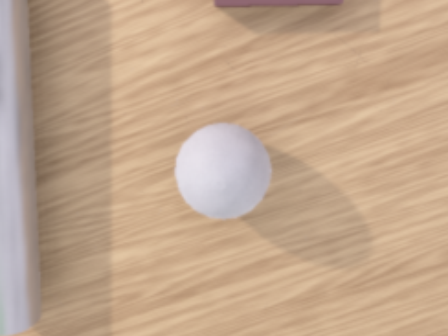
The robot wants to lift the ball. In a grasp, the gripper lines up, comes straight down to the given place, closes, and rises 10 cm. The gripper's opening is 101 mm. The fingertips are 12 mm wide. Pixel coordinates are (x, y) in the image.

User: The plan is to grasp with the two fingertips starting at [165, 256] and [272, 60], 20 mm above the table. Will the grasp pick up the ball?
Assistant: Yes
